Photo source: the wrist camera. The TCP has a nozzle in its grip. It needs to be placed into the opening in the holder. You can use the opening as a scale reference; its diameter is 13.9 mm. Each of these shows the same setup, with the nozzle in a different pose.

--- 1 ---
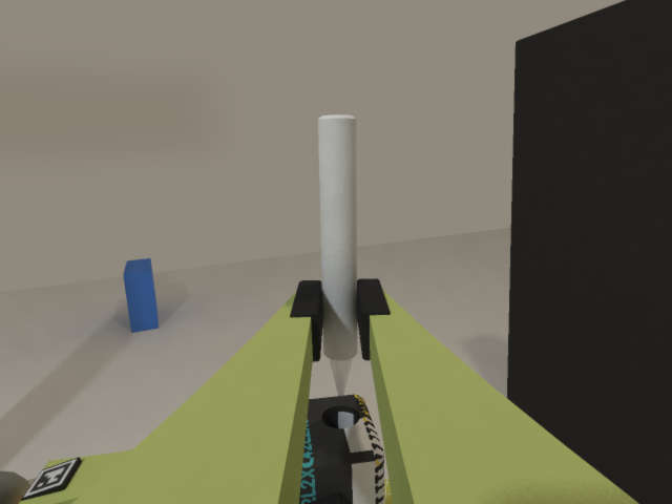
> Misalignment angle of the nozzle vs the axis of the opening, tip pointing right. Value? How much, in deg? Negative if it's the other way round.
-1

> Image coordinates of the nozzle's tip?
(341, 396)

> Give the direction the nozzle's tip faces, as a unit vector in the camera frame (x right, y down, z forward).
[0.02, 0.97, 0.23]

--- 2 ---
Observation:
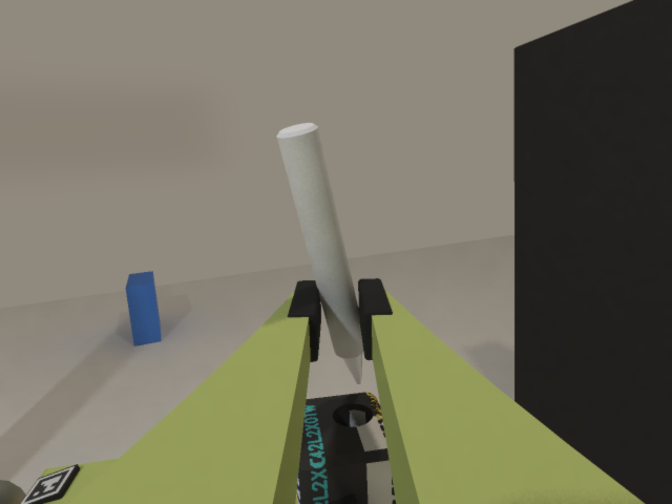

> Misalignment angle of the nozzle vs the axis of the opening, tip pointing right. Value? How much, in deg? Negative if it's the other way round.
9

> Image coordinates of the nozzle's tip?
(359, 382)

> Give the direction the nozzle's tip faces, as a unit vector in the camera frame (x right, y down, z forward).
[0.20, 0.87, 0.45]

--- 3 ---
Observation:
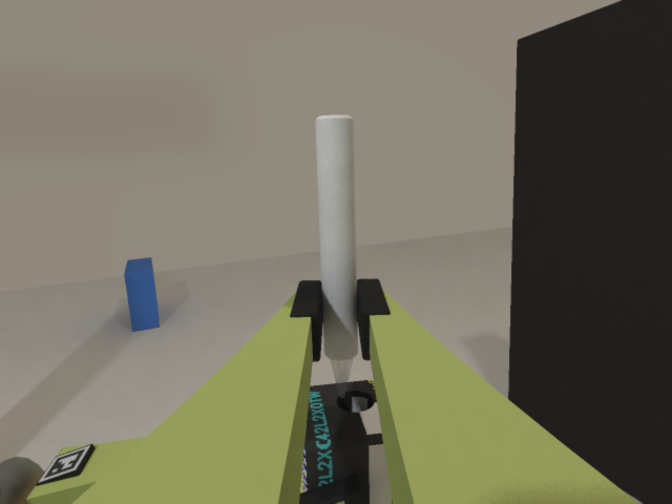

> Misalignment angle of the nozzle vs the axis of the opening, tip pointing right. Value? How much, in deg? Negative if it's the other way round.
0

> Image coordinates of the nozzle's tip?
(342, 396)

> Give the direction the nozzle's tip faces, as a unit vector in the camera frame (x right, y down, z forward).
[0.03, 0.97, 0.23]
